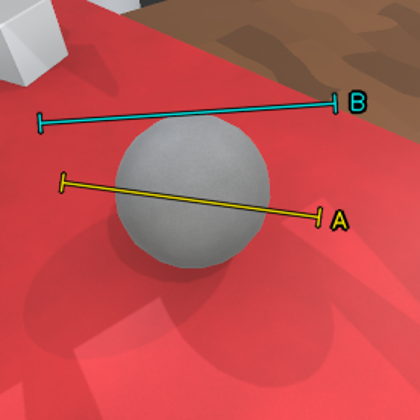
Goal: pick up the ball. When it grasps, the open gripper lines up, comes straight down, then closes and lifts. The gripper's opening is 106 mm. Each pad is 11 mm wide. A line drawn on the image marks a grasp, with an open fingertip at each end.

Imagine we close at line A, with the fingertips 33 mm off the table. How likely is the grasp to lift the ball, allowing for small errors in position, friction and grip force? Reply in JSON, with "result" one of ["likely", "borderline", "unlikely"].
{"result": "likely"}
